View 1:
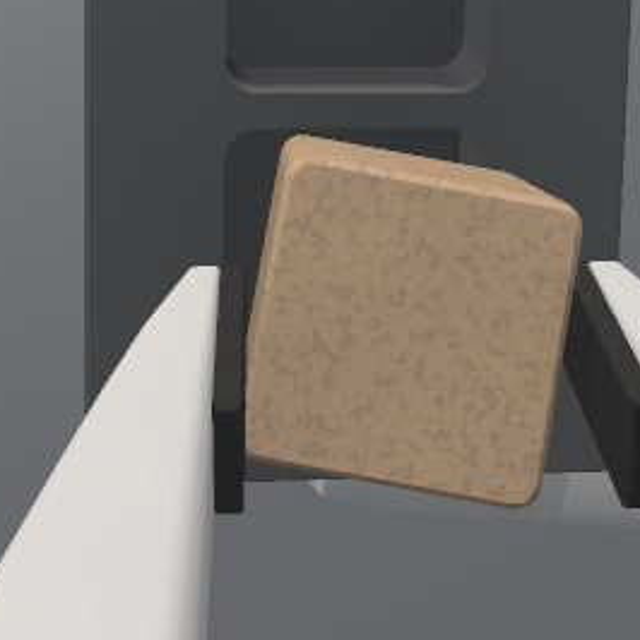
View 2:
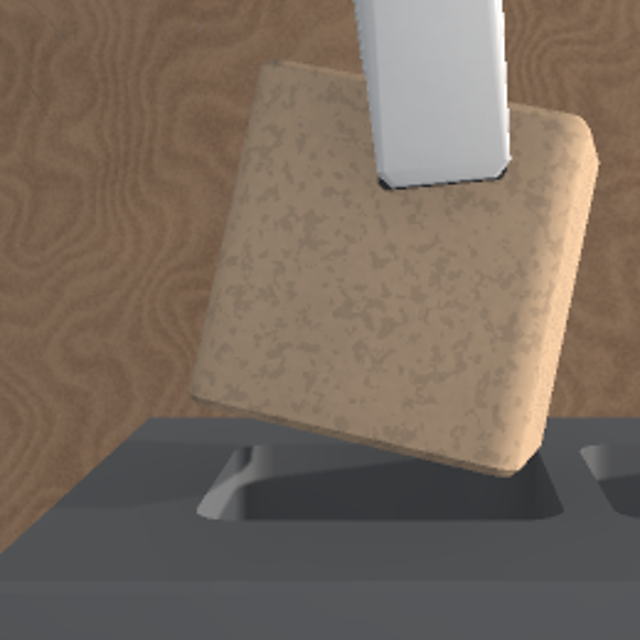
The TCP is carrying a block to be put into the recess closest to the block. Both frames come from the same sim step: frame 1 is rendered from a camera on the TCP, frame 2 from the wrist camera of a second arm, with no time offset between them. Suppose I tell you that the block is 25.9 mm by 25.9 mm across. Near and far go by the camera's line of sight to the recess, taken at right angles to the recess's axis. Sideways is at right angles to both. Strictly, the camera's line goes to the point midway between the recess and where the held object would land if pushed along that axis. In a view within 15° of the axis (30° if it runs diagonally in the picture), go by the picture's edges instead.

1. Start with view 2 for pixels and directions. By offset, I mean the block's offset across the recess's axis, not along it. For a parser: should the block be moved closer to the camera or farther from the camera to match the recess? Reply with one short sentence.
It should be moved farther from the camera.

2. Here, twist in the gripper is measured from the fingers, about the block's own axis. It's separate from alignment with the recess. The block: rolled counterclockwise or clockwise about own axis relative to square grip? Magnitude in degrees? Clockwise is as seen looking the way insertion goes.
clockwise, 11.2 degrees

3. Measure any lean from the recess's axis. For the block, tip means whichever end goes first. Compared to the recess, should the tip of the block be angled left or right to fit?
Right.

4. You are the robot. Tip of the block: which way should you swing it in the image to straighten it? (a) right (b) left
a

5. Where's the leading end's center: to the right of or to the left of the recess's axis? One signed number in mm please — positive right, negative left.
-1

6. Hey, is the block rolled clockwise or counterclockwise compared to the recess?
clockwise

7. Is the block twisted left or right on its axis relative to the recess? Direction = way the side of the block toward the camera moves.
left

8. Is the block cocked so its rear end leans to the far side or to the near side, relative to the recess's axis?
far side
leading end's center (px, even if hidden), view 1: (383, 276)
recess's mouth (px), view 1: (353, 255)
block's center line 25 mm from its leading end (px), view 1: (409, 327)
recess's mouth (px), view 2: (383, 477)
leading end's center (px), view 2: (376, 428)
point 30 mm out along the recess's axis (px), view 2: (383, 123)
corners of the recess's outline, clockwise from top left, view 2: (239, 444), (535, 444), (568, 520), (189, 520)
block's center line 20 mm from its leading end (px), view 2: (426, 192)
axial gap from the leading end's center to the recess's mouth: 5 mm
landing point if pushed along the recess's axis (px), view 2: (376, 484)
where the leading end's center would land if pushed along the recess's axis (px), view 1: (376, 259)
